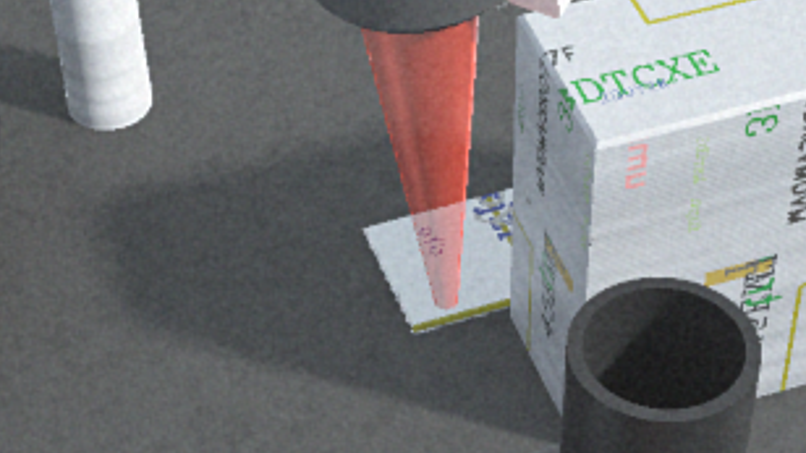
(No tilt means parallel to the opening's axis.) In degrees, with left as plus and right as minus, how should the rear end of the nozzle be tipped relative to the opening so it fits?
-4°
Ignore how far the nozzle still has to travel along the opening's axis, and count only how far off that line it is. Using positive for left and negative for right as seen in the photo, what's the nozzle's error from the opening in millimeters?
+17.8 mm
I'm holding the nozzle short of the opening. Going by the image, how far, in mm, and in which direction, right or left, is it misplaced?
17.8 mm, left
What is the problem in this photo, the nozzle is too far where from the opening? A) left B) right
A
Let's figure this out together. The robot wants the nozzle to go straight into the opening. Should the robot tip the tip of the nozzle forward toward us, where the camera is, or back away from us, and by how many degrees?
Back away from us, 5 degrees.
